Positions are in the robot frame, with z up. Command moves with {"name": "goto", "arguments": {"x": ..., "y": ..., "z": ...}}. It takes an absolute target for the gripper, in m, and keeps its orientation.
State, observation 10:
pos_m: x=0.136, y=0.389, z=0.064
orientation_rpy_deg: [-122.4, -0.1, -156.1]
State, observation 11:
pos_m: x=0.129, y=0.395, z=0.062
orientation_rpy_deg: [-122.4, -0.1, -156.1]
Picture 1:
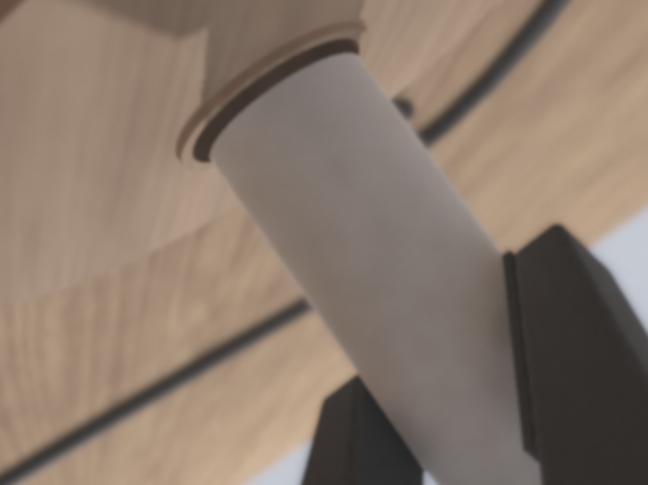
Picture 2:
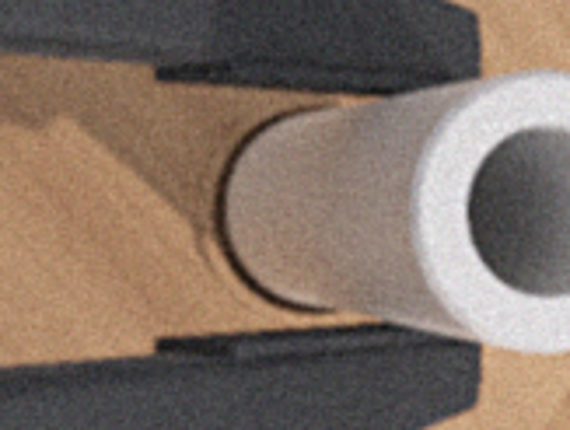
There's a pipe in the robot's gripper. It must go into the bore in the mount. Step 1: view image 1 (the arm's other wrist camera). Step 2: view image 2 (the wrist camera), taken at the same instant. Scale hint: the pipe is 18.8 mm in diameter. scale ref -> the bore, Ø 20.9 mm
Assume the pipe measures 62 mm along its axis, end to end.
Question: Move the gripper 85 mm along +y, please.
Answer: {"name": "goto", "arguments": {"x": 0.129, "y": 0.480, "z": 0.062}}
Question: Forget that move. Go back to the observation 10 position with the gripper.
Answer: {"name": "goto", "arguments": {"x": 0.136, "y": 0.389, "z": 0.064}}
